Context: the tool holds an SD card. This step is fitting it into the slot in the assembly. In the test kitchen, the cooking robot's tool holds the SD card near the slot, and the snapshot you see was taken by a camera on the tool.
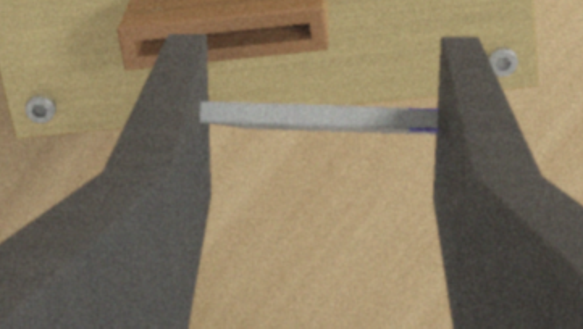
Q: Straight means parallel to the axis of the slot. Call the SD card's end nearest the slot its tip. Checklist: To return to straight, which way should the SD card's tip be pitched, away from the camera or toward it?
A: The tip should be pitched 31.2° toward the camera.

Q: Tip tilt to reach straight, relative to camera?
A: 31.2° toward the camera.

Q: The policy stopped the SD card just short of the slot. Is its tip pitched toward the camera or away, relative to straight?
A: Its tip is pitched away from the camera.

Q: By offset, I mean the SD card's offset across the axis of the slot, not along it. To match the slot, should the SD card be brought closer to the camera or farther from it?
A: Closer

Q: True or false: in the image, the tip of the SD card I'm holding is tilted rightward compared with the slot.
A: True

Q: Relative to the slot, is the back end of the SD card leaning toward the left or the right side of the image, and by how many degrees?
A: Toward the left side, 7.3 degrees

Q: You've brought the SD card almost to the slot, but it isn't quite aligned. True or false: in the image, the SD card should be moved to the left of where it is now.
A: True

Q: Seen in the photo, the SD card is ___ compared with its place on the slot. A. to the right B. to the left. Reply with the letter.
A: A

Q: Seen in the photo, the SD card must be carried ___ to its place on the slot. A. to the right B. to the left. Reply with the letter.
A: B

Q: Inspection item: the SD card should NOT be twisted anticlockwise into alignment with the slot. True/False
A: False
